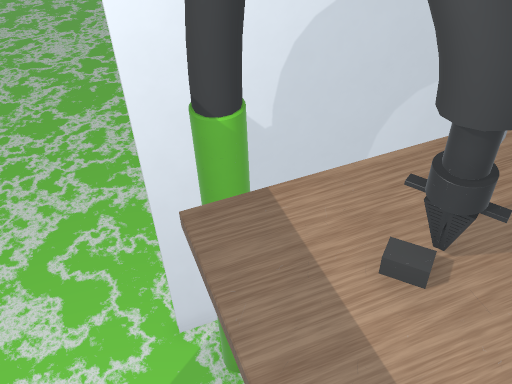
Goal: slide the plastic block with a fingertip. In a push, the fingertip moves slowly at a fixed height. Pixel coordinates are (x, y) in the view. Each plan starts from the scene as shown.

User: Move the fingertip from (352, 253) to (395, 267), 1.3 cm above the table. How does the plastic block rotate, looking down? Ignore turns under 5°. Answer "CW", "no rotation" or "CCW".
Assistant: CCW

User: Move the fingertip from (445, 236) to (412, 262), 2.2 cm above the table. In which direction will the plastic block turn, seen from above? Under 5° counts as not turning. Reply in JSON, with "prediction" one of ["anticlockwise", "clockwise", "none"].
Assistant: {"prediction": "clockwise"}

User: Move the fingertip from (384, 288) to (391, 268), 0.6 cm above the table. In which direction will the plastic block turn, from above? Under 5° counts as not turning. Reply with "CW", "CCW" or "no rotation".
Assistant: CW

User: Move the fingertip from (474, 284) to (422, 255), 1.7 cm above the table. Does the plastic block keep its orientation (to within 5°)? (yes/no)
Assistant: no

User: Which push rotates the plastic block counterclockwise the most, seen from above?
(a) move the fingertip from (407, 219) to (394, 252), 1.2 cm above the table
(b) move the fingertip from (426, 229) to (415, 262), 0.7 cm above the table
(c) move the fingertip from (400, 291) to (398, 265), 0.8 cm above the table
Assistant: (a)

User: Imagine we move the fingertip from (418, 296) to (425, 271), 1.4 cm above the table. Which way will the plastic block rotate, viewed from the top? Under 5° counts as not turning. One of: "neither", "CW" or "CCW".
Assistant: CCW
